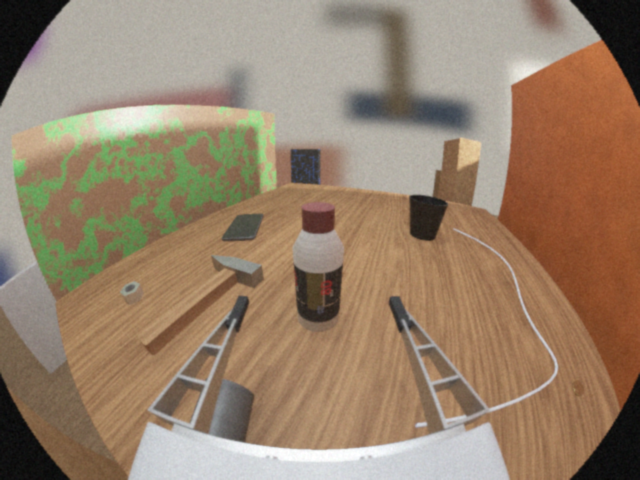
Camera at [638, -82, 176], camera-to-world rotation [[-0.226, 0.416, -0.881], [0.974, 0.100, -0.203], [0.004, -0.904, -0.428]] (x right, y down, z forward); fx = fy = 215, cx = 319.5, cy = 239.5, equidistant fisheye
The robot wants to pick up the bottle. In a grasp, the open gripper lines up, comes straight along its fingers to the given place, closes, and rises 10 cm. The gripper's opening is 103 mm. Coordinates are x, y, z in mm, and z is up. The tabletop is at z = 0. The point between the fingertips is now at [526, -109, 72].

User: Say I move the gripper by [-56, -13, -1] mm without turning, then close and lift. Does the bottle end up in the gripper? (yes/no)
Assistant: yes

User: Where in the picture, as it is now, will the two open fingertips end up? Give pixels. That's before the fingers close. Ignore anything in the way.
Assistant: [265, 261] and [372, 261]

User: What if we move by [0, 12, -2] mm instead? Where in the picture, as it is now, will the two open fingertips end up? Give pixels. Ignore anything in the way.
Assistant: [264, 304] and [404, 302]

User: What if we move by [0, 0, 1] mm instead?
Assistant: [248, 297] and [389, 298]

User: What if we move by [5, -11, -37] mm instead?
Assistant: [243, 332] and [366, 334]

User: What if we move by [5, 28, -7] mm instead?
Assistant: [282, 319] and [422, 314]

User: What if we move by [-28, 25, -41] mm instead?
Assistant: [295, 318] and [404, 315]

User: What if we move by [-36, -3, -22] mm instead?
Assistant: [268, 292] and [379, 292]

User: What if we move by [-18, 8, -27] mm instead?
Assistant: [272, 312] and [391, 310]
